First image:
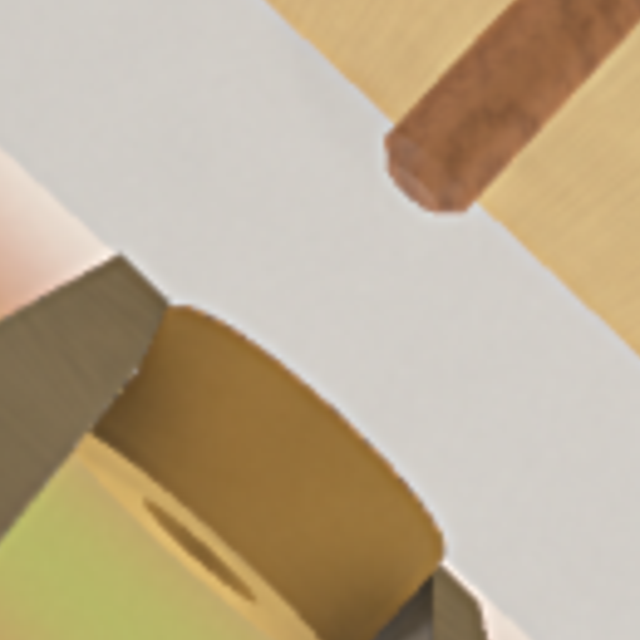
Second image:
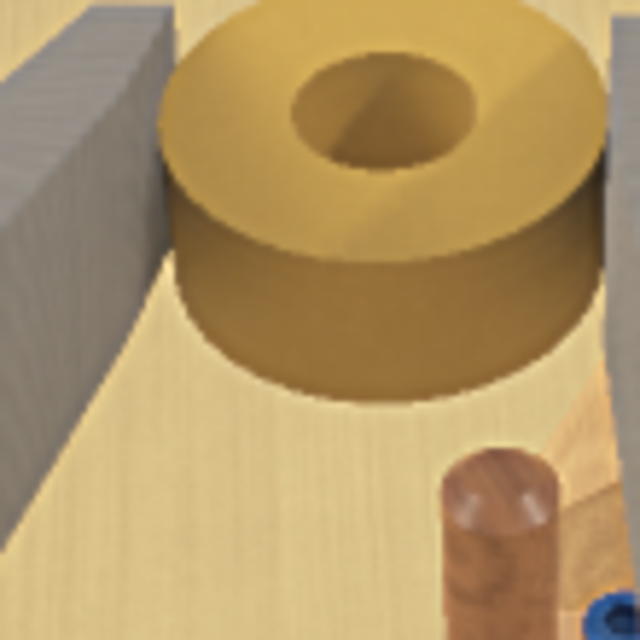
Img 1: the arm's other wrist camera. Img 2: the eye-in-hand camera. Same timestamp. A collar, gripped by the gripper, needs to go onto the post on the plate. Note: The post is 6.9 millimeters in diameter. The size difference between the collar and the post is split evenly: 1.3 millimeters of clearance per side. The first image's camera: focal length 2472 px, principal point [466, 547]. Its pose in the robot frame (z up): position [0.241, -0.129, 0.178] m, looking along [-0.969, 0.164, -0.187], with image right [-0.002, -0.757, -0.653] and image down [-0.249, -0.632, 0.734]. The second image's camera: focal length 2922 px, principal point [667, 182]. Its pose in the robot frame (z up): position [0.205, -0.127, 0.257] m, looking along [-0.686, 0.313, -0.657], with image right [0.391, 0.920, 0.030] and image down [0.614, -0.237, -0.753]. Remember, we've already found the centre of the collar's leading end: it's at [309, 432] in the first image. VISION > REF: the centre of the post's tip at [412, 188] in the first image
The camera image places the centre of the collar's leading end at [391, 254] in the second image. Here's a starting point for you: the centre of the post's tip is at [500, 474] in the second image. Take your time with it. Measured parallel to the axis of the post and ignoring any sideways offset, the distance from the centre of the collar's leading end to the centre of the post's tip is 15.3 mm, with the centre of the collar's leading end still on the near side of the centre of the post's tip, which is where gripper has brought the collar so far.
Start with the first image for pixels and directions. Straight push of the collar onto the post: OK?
No. Shift the collar 6 mm to the left and 2 mm nearer to the camera. Then push it straight on.
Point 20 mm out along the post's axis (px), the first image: [195, 421]
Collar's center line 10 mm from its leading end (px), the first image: [200, 550]
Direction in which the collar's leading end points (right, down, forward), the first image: [0.65, -0.73, 0.19]
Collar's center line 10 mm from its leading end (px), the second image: [384, 111]
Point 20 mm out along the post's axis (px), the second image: [497, 211]
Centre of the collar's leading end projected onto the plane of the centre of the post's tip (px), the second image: [399, 451]
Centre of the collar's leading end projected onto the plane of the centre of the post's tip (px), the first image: [469, 257]

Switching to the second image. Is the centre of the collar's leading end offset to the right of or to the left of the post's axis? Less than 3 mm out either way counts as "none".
Left
